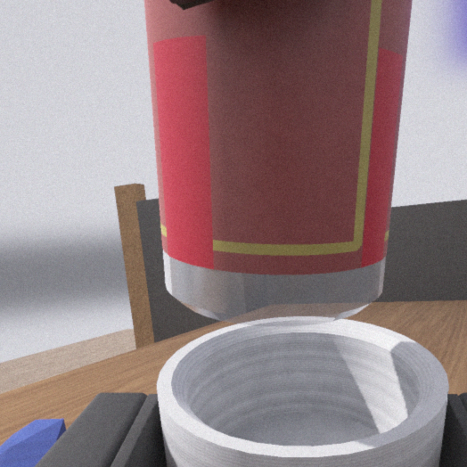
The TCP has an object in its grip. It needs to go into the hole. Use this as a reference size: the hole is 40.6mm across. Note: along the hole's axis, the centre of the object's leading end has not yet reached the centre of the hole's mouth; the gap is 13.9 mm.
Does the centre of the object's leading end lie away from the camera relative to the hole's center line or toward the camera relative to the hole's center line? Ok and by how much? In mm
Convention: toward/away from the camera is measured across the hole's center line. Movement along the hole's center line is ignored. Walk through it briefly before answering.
Leading end at (275, 291), hole at (302, 367)
Gap along the axis ≈ 13.9 mm
Pushed straight in, it lands at (277, 367)
Its miss has a component of 0.5 px away from the camera
Scale that way ≈ 2.66 px/mm
Offset = 0.5 / 2.66 = 0.2 mm
Final answer: away, 0.2 mm

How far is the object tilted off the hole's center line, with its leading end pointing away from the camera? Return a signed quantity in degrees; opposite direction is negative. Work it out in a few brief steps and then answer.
If it were straight, the object would be seen about 72° from end-on
It's seen about 72° from end-on
Its tail end leans 72 - 72 = 0°
Final answer: 0

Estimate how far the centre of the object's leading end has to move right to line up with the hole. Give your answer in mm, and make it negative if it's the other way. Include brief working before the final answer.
Leading end at (275, 291), hole at (302, 367)
Gap along the axis ≈ 13.9 mm
Pushed straight in, it lands at (277, 367)
Its miss has a component of 25.0 px left
Scale that way ≈ 5.73 px/mm
Offset = 25.0 / 5.73 = 4.4 mm
Final answer: 4.4

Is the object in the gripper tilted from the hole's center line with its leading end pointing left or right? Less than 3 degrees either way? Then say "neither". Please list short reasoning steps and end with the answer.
Leading end at (275, 291)
30 mm back along its center line: (278, 88)
If it were straight, that would be at (270, 87)
The difference has a component of 8.4 px right
At about 7.14 px/mm, that's 8.4 / 7.14 = 1.2 mm
Its tail end leans asin(1.2 / 30) = 2° that way, so its leading end points left
Final answer: neither
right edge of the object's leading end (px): (367, 293)
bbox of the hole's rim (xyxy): [183, 323, 421, 436]
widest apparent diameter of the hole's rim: 237 px
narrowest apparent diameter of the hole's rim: 113 px
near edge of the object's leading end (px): (273, 326)
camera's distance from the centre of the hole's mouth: 8.3 cm
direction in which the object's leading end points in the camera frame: [-0.04, 0.93, 0.37]
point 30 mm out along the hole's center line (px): (301, 190)
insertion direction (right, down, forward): [0.00, 0.93, 0.37]
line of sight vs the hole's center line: 62 degrees
